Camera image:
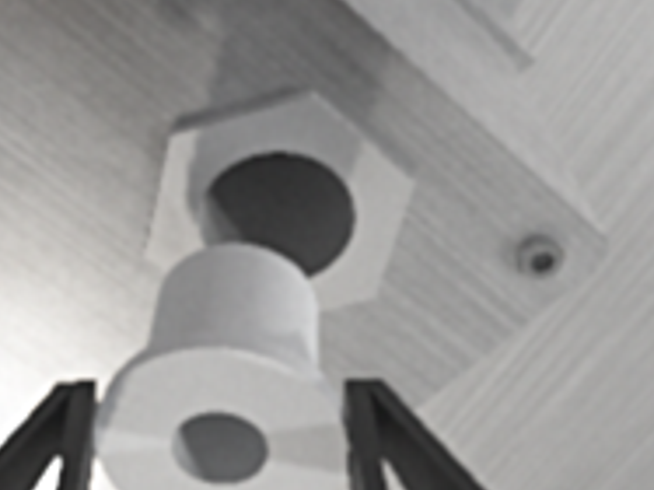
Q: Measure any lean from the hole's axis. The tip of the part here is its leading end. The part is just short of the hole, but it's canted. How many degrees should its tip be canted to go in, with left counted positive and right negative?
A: +5.0°

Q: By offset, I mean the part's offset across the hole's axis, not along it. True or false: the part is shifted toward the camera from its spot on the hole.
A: False

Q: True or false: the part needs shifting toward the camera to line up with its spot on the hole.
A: True

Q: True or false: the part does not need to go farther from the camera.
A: True

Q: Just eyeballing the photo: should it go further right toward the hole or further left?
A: It should go further right.

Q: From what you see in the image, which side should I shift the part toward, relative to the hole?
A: The right

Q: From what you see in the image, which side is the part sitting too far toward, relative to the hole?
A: The left
